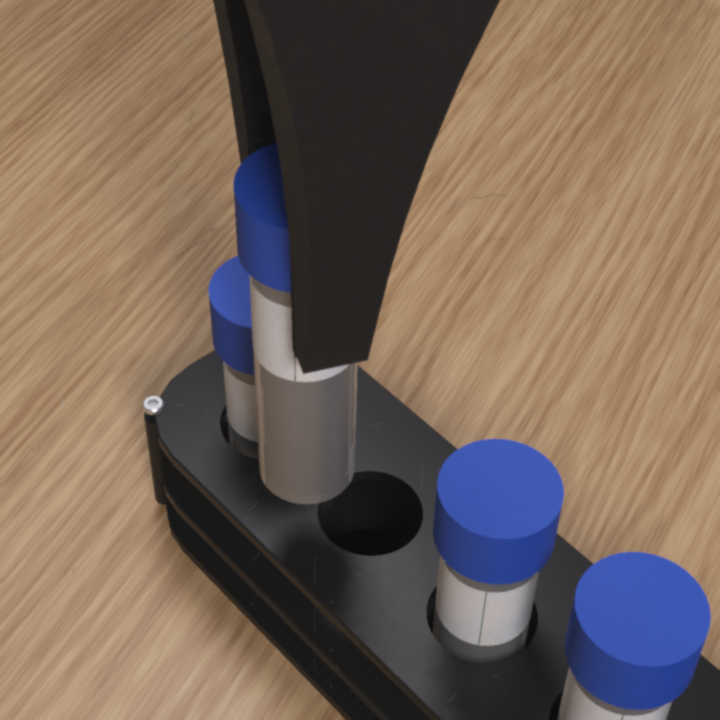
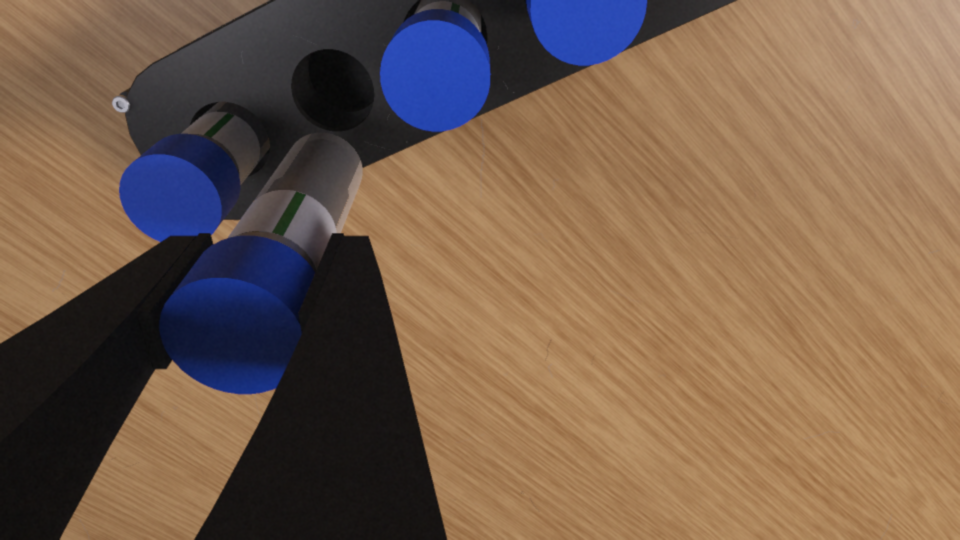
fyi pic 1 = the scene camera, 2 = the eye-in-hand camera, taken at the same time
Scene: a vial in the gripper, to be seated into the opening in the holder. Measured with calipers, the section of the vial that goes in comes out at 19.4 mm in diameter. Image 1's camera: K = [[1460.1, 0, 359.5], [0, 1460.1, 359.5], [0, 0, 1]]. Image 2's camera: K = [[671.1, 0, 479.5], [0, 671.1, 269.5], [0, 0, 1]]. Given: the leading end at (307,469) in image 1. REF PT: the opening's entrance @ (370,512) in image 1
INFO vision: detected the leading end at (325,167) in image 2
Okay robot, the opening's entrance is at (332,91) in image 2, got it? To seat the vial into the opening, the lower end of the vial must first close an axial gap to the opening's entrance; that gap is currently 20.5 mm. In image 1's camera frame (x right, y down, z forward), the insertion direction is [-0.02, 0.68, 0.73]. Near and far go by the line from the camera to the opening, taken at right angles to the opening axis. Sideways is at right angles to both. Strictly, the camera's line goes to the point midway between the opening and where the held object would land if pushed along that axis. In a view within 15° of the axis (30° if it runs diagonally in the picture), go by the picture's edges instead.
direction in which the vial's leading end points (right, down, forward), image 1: [-0.02, 0.68, 0.73]
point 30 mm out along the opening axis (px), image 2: (308,125)
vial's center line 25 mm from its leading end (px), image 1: (306,387)
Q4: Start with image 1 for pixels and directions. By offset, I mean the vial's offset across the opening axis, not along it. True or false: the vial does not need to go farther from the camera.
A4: False
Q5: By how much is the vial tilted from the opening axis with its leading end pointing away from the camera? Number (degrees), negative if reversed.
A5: 0
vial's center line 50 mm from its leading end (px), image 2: (274,261)
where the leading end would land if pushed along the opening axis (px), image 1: (307,529)
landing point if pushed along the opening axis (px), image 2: (340,140)
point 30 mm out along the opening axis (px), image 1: (374,422)
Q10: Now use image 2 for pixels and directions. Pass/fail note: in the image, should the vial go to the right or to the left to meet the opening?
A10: To the left
